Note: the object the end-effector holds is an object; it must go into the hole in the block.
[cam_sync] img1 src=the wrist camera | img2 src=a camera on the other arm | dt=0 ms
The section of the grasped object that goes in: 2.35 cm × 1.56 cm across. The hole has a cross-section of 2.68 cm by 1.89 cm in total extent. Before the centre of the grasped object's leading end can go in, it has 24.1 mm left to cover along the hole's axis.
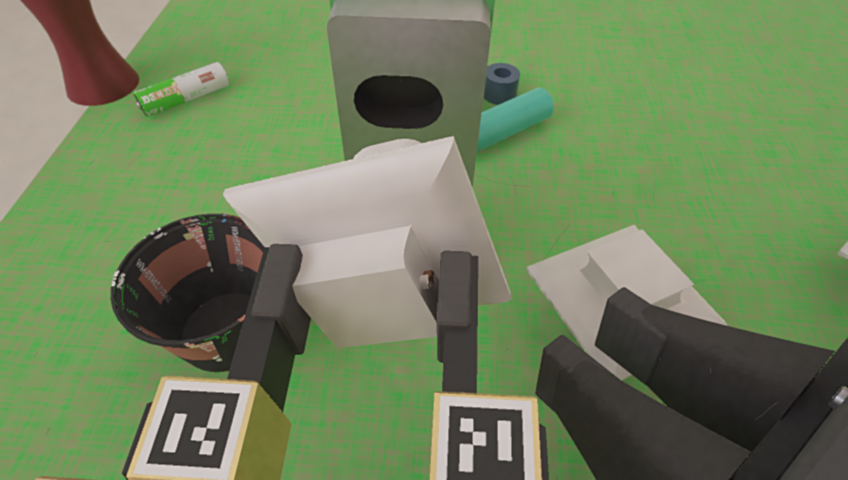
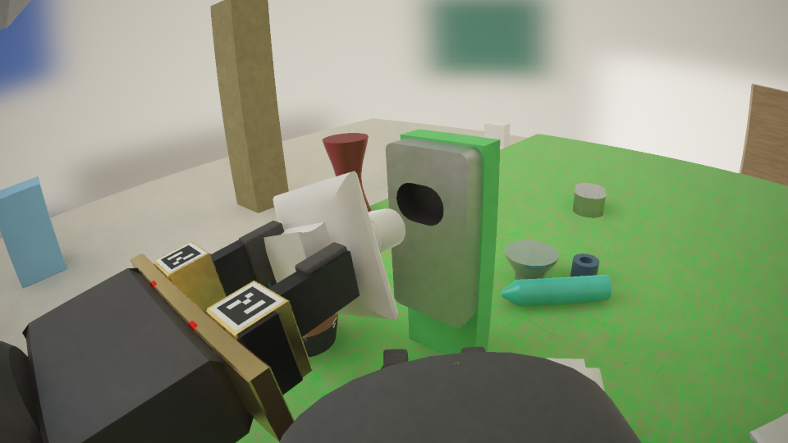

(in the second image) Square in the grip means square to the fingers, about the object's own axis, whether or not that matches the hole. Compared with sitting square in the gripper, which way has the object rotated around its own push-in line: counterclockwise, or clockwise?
It has rotated counterclockwise, by 18 degrees.
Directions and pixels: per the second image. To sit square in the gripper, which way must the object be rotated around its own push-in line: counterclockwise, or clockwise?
It must be rotated clockwise, by 18 degrees.
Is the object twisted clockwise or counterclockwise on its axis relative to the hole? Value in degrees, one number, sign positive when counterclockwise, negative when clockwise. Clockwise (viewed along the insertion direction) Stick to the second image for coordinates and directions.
+20
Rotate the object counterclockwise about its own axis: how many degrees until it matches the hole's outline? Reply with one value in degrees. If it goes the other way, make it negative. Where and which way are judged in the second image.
-20
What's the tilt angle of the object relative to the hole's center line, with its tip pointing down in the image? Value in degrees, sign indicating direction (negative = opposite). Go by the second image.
+3
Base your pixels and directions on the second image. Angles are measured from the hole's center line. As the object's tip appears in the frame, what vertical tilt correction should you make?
Tip tilted up
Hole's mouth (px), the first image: [398, 103]
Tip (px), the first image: [394, 164]
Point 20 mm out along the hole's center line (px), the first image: [392, 148]
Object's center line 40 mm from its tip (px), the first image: [373, 280]
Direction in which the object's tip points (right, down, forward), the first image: [0.08, -0.74, 0.67]
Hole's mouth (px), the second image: [419, 204]
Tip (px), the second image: [385, 227]
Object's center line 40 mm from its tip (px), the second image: [308, 260]
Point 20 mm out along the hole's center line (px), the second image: [390, 218]
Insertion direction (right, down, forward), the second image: [0.65, -0.34, 0.68]
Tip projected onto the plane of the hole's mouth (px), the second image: [420, 208]
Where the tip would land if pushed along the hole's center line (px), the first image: [401, 109]
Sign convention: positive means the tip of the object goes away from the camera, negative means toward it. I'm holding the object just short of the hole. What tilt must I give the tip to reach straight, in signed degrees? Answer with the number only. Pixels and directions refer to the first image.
-3
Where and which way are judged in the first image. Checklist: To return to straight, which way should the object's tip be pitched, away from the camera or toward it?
The tip should be pitched 3° toward the camera.
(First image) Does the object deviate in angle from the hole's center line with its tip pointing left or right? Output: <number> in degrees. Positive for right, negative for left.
+2
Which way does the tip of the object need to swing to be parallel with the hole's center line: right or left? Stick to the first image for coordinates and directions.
Left
